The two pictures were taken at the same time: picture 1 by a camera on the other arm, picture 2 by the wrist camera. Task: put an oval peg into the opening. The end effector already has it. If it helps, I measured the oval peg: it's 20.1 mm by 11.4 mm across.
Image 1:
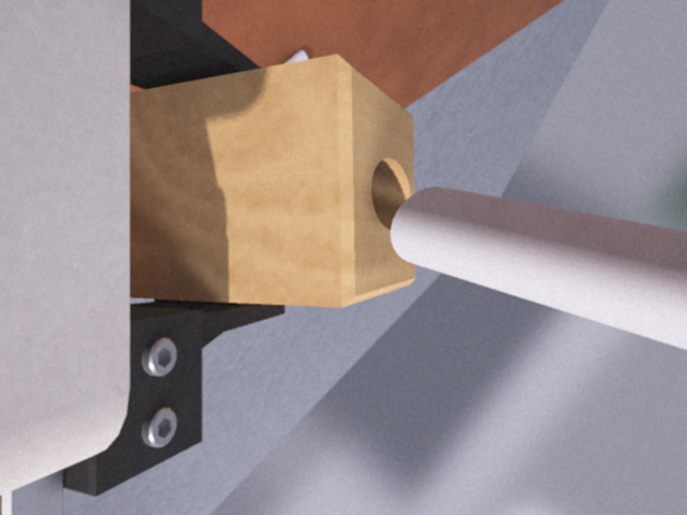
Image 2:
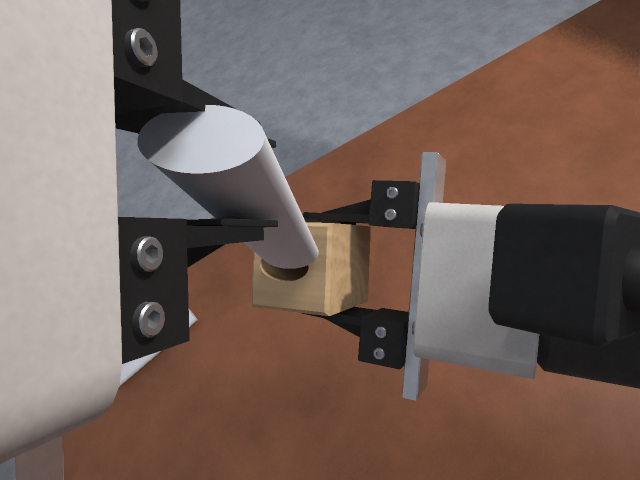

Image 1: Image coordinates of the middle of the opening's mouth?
(393, 195)
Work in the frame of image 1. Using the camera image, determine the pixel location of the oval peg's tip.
(433, 225)
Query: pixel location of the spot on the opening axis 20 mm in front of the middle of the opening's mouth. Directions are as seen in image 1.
(523, 188)
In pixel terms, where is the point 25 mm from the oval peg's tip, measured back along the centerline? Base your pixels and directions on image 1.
(622, 272)
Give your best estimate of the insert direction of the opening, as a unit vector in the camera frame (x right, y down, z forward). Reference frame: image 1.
[-0.91, 0.00, 0.40]
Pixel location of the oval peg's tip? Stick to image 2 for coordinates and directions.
(289, 252)
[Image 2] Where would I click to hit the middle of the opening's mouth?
(283, 265)
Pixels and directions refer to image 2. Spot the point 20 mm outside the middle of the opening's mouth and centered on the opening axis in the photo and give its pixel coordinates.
(253, 268)
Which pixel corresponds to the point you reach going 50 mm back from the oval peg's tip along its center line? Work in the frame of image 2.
(256, 210)
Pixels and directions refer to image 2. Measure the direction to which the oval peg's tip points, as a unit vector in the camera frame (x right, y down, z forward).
[0.09, 0.22, 0.97]
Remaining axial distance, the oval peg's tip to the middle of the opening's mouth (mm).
8.2 mm
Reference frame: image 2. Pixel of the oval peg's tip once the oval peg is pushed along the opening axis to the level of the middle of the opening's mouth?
(300, 251)
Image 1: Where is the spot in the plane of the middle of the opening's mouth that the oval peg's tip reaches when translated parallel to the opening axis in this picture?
(380, 227)
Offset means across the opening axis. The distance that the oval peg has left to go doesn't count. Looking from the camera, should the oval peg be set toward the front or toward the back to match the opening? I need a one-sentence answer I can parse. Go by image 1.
It should be set toward the back.
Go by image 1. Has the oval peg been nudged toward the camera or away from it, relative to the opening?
Toward it
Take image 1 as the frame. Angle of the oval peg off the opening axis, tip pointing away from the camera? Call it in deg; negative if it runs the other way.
19
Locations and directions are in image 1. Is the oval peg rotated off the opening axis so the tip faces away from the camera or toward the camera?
Away
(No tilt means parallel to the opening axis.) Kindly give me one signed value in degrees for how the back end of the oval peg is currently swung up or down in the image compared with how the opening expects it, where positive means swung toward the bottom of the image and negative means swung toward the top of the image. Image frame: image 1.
+13°
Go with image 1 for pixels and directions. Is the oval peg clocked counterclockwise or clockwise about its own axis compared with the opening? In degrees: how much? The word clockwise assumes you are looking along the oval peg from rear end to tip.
Counterclockwise, 3°
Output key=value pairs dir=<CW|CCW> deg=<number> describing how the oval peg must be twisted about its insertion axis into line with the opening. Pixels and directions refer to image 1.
dir=CW deg=3
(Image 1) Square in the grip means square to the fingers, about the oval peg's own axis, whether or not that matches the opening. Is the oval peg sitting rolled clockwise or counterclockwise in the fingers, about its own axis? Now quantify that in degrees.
Clockwise, 2°
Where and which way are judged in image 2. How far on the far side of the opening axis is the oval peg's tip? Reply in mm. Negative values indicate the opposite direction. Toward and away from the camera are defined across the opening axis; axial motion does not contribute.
-7.2
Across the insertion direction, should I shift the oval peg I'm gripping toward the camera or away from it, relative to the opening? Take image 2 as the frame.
I should shift it away from the camera.
